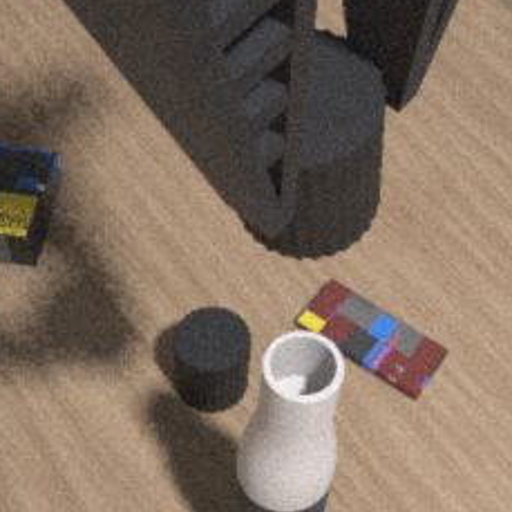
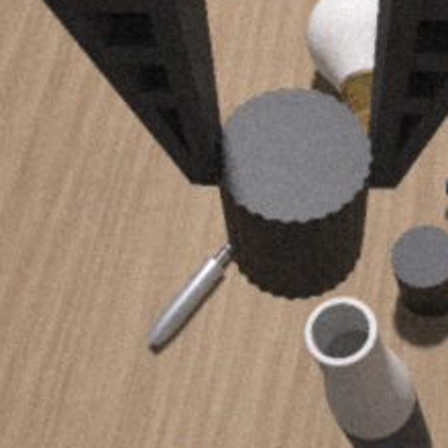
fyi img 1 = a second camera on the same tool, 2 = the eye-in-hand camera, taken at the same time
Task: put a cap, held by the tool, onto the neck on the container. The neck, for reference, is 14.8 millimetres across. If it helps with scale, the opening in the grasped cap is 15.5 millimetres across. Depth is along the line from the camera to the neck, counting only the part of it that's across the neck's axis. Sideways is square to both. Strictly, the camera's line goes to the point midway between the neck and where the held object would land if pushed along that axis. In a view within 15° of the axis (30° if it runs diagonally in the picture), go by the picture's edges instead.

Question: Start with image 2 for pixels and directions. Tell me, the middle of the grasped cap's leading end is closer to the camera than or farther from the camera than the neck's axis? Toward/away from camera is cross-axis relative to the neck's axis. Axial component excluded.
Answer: Closer
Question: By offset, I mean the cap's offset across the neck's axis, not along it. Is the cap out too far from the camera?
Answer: No
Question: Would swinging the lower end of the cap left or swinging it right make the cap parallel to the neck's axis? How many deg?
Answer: Right, 10.9°
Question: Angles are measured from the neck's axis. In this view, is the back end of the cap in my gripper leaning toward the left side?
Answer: No
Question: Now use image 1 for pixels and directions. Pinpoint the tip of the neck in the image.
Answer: (303, 365)
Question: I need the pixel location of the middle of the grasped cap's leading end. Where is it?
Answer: (307, 195)
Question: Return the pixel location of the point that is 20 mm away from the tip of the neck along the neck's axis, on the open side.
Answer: (314, 304)
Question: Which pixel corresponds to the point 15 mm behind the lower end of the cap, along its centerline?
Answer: (303, 135)
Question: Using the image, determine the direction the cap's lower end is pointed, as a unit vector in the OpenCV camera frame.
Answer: [-0.04, 0.39, 0.92]
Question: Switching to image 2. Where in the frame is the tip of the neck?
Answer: (340, 330)
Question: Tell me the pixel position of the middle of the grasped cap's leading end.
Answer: (296, 239)
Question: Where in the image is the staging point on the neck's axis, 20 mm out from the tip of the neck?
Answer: (320, 289)
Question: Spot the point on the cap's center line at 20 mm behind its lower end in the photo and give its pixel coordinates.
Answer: (293, 168)
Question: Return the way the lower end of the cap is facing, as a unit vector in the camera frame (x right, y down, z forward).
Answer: [-0.04, 0.39, 0.92]
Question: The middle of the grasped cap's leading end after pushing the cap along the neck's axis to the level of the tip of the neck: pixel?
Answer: (347, 346)
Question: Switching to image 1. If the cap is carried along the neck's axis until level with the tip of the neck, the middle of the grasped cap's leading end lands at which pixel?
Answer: (283, 358)
